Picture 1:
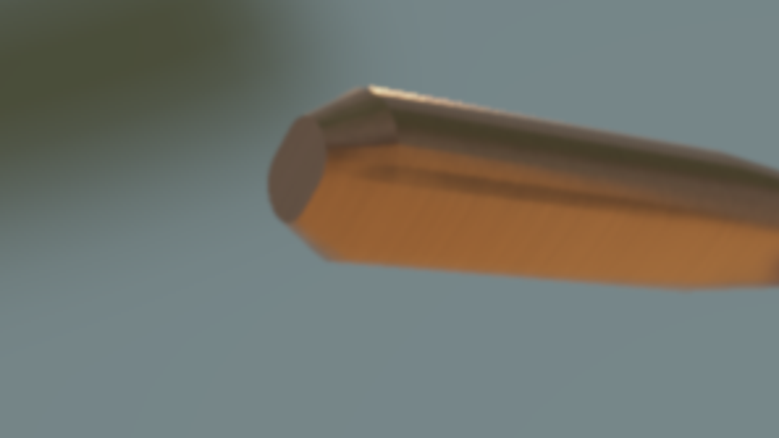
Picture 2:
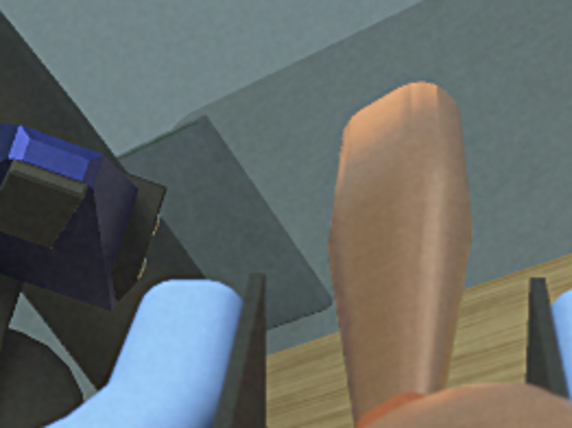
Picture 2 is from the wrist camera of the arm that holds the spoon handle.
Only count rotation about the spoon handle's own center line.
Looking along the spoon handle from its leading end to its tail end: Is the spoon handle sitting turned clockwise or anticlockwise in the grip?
Clockwise
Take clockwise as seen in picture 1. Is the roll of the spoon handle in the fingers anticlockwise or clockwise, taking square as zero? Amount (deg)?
32° clockwise
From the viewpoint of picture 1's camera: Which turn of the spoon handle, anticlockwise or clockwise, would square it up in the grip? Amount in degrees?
32° anticlockwise
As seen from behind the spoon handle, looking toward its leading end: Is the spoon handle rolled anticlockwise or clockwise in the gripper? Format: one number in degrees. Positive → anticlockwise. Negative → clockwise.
32
